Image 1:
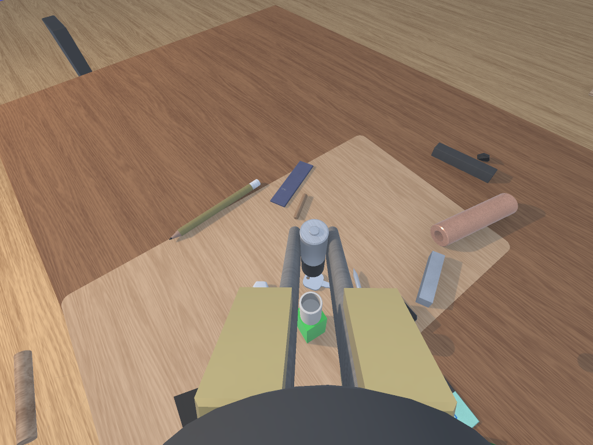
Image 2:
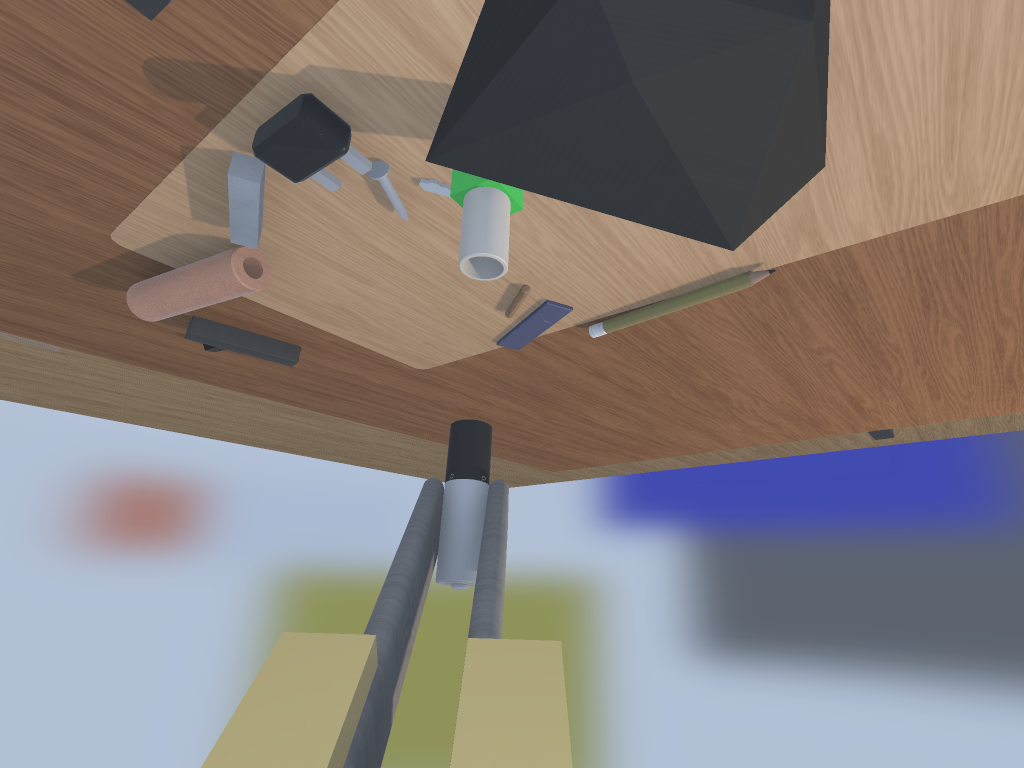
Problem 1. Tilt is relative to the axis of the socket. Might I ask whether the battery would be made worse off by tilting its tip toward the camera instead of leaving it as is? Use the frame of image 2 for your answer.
No

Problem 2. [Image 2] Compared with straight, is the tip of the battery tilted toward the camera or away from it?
The tip is tilted 6° away from the camera.

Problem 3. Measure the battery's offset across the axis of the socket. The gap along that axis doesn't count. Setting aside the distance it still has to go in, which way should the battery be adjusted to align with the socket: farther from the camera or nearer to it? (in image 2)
Nearer

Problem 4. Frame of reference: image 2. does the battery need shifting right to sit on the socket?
yes
